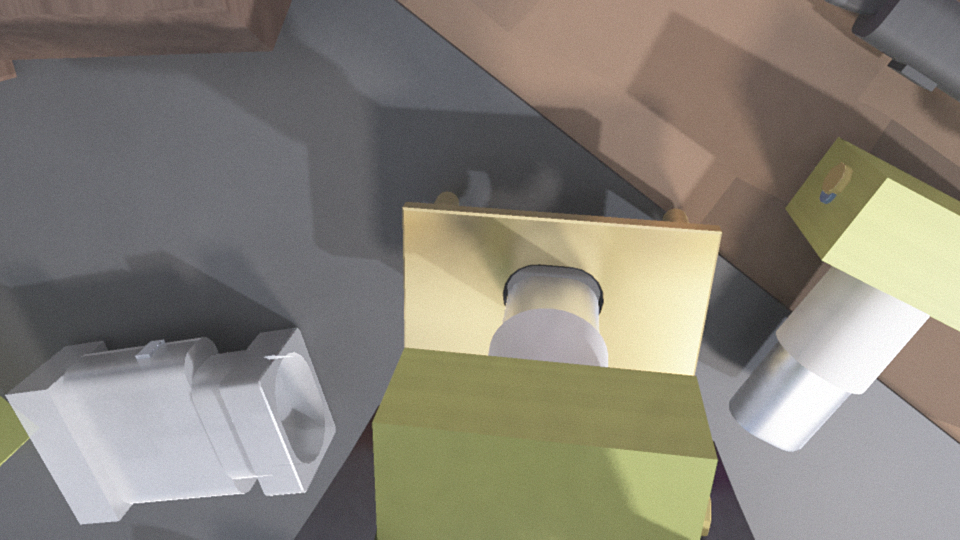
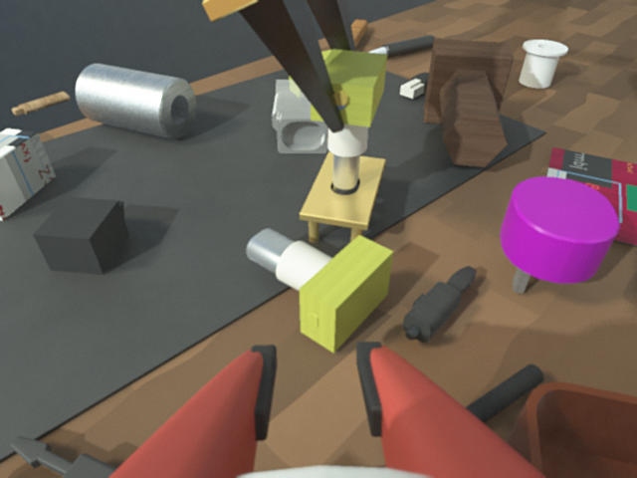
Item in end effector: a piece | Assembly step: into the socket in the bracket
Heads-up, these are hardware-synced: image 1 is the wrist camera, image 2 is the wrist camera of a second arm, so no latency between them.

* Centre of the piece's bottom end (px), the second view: (345, 180)
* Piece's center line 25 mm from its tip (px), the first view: (546, 376)
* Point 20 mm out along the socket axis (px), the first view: (548, 352)
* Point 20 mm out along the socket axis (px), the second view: (347, 148)
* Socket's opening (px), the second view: (345, 184)
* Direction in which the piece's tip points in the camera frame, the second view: [0.00, 0.77, 0.64]
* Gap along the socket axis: 2.2 mm

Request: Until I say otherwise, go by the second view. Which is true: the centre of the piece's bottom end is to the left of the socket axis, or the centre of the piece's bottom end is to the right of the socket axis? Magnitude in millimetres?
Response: 0.0 mm

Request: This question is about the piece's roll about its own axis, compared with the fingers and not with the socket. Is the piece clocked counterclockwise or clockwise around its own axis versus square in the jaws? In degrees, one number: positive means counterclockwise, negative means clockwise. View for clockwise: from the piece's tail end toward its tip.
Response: 0
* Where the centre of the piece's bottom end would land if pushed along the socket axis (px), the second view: (345, 184)

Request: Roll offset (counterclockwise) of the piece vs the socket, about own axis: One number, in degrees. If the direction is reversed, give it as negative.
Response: 0
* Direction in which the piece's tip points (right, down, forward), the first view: [0.13, -0.43, 0.90]
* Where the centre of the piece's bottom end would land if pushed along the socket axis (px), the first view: (552, 298)
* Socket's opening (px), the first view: (552, 298)
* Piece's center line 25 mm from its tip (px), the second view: (347, 135)
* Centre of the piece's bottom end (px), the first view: (552, 303)
